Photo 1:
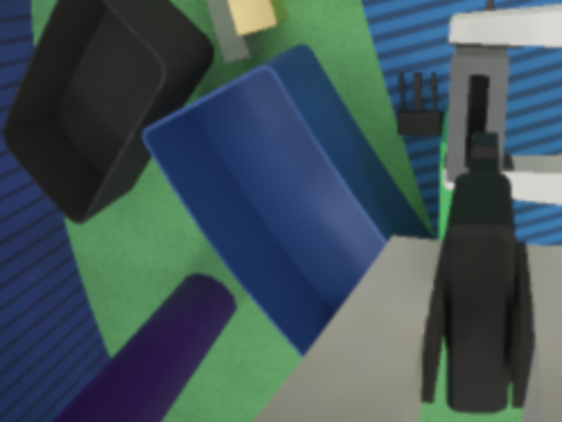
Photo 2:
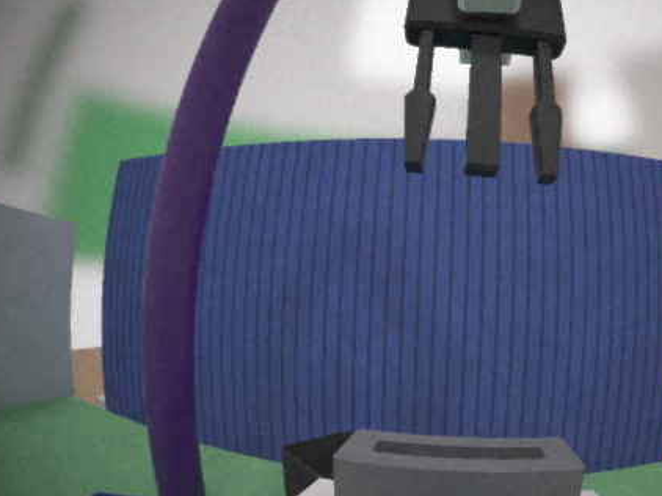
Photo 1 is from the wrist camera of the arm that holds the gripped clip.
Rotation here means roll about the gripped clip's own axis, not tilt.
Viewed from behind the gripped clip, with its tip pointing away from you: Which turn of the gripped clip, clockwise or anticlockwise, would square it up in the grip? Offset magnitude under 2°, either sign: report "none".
clockwise
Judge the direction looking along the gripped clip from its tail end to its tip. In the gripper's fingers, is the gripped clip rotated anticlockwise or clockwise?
anticlockwise
